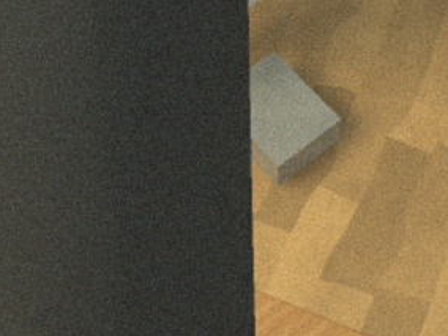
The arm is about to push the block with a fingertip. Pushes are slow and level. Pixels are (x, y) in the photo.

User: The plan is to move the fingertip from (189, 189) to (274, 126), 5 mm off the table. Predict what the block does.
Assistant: It slides along with almost no turn.

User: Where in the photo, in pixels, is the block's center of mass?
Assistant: (275, 118)

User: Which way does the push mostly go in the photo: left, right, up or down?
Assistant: right
